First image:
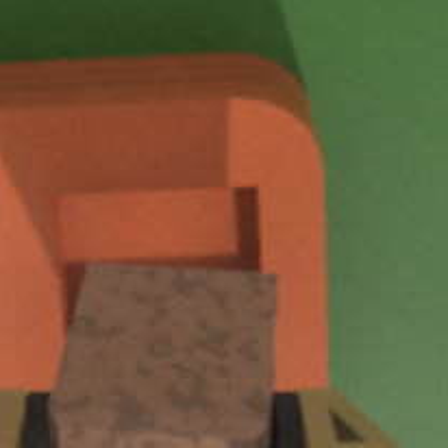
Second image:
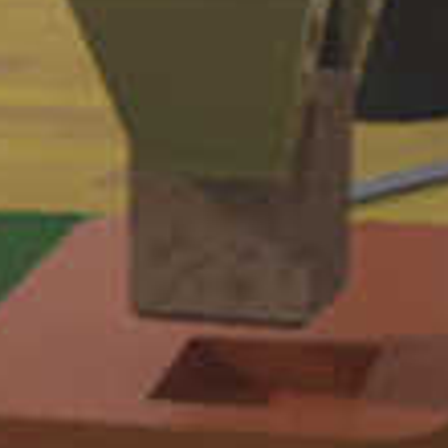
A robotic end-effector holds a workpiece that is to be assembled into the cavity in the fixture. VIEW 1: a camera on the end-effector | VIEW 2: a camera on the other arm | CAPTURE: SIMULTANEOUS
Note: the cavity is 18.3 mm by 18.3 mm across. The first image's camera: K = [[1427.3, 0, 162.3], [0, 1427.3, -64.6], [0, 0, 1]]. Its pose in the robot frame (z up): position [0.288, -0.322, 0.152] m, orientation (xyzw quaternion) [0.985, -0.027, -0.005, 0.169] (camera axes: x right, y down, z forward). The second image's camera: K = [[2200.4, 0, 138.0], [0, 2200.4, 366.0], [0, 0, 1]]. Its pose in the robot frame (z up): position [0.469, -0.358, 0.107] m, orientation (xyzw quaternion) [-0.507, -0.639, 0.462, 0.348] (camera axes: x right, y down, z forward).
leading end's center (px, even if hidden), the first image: (183, 341)
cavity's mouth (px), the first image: (160, 280)
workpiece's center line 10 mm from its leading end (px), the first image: (171, 416)
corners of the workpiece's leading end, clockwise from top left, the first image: (101, 266), (266, 276), (262, 414), (103, 403)
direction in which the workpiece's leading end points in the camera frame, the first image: [0.11, -0.33, 0.94]
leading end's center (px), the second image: (241, 308)
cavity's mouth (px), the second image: (267, 372)
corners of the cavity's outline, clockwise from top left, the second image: (191, 335), (382, 346), (351, 414), (145, 400)
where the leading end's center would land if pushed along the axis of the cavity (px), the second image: (241, 377)
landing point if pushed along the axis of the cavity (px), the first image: (182, 298)

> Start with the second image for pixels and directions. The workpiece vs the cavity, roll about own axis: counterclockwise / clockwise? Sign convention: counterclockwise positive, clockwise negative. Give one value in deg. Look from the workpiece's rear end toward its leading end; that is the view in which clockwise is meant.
-3

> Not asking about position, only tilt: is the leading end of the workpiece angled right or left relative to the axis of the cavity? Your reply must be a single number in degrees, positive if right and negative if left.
-1

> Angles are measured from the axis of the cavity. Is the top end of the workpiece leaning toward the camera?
No

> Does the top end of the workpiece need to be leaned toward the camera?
Yes

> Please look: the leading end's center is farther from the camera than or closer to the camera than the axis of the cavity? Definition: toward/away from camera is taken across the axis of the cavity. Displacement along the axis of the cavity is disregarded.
closer
